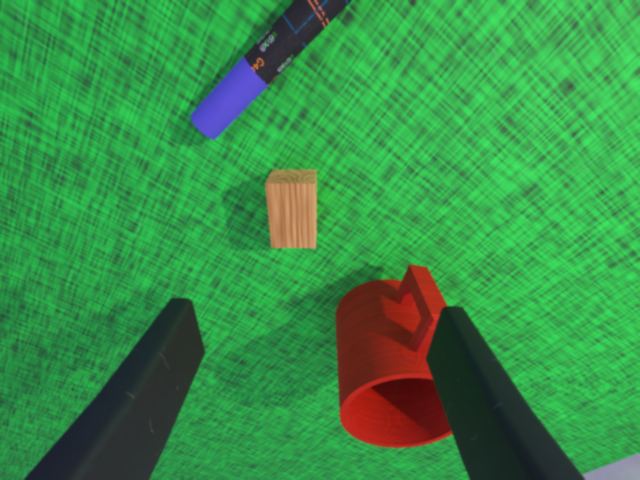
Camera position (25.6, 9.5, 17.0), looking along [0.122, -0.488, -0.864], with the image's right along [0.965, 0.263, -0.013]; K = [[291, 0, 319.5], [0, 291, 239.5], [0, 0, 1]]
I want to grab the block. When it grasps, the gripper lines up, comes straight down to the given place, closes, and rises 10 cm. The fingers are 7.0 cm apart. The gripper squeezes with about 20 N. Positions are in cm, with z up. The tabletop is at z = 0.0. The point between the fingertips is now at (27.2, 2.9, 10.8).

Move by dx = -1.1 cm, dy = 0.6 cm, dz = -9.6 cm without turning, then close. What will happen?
It's held firmly, and lifts cleanly.

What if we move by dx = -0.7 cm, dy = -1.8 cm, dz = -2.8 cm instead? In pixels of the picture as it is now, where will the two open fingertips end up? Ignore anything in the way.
(204, 303) and (374, 308)

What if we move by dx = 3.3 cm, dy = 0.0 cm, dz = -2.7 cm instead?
(309, 291) and (486, 296)

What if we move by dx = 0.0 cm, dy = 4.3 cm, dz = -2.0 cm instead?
(234, 172) and (477, 180)

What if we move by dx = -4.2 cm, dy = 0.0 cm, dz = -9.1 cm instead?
(184, 187) and (310, 191)

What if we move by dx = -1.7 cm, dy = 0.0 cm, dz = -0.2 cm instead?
(143, 313) and (378, 320)

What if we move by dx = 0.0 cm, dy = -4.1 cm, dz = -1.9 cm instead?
(210, 359) and (374, 364)

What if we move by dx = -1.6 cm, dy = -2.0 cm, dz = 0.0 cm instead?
(147, 361) and (361, 368)

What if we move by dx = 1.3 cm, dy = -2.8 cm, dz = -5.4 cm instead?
(261, 290) and (397, 295)
